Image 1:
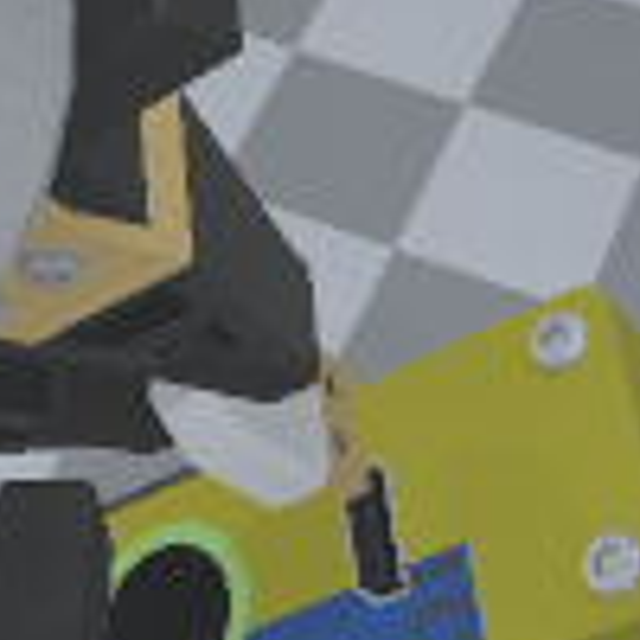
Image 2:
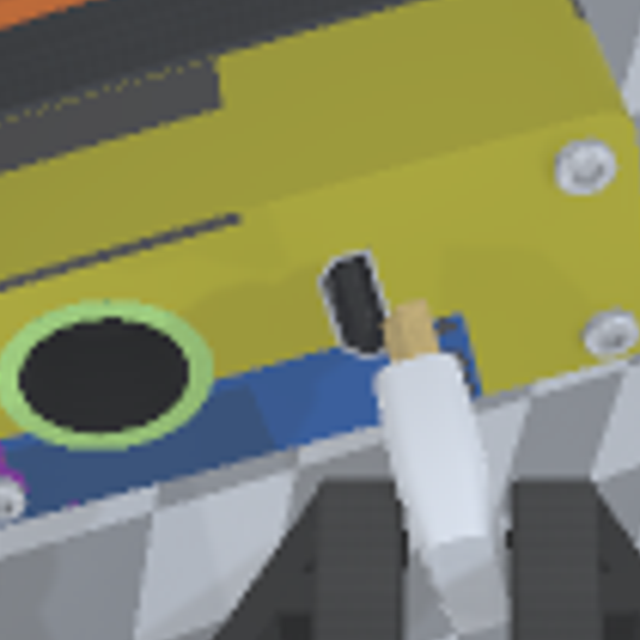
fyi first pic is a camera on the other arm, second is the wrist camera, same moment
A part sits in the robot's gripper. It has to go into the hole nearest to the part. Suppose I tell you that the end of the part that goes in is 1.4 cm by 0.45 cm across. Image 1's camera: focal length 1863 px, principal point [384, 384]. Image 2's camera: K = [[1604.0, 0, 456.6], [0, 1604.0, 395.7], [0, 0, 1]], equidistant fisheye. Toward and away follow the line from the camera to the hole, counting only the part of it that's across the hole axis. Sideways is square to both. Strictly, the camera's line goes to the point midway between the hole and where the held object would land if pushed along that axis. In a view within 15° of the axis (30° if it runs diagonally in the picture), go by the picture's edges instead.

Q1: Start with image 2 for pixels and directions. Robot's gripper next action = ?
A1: Shift the part 4.5 mm left and 4.9 mm away from the camera. Then guide it straight in.
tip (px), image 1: [340, 437]
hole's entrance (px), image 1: [372, 534]
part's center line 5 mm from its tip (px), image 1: [311, 419]
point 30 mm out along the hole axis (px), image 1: [191, 433]
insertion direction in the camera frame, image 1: [0.53, 0.36, 0.77]
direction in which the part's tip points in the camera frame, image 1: [0.54, 0.36, 0.76]
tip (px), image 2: [415, 352]
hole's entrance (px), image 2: [357, 308]
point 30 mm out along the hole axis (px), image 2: [411, 551]
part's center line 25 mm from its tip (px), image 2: [467, 572]
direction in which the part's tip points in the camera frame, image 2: [-0.19, -0.75, 0.63]
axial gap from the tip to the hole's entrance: 11.8 mm
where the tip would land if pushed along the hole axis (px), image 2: [393, 264]
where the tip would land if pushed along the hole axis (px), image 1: [404, 476]

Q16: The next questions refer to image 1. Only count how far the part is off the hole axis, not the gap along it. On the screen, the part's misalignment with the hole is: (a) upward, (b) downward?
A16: (a) upward

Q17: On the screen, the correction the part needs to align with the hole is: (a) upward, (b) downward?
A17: (b) downward
